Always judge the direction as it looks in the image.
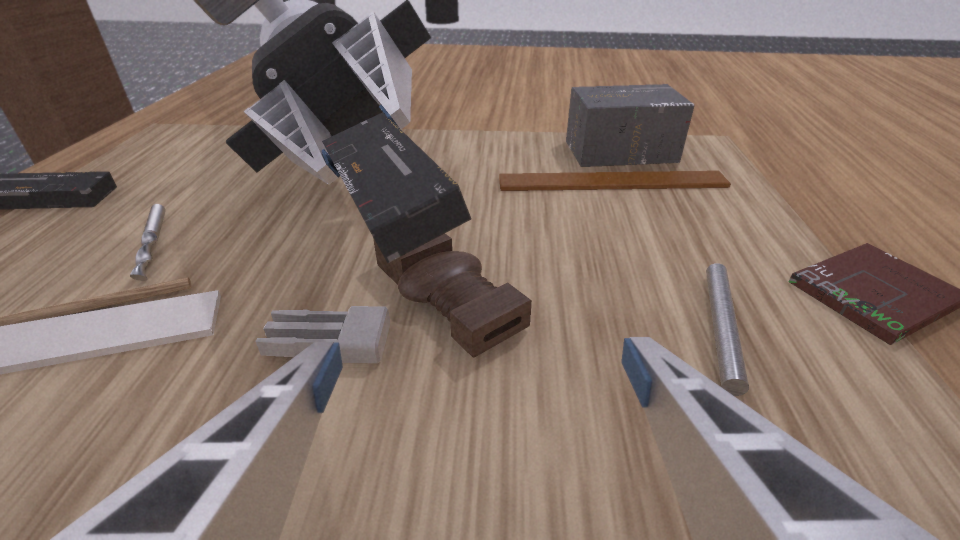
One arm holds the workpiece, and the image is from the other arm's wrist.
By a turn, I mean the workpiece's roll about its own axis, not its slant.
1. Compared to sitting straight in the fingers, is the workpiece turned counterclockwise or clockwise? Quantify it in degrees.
13° clockwise
